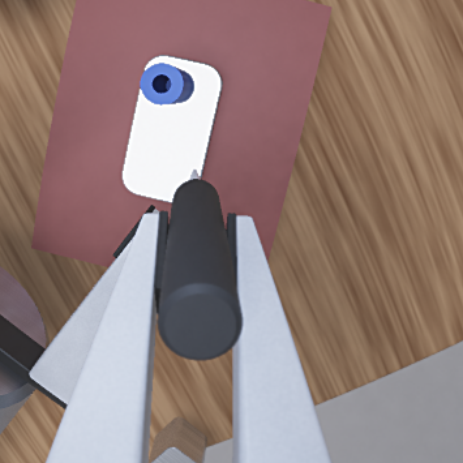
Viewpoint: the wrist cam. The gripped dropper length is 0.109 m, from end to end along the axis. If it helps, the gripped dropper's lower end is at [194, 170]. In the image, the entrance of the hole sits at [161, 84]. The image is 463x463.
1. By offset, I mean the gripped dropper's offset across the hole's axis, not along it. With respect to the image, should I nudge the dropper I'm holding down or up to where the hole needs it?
up

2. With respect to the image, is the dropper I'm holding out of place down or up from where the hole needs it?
down

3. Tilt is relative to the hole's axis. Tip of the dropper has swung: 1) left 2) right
1

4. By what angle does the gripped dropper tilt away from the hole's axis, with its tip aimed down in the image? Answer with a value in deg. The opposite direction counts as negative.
-4
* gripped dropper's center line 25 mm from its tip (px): [195, 188]
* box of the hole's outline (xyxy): [152, 74, 171, 93]
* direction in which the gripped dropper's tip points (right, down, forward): [-0.01, -0.35, 0.94]
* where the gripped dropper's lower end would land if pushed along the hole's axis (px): [204, 157]
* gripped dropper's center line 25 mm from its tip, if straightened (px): [186, 182]
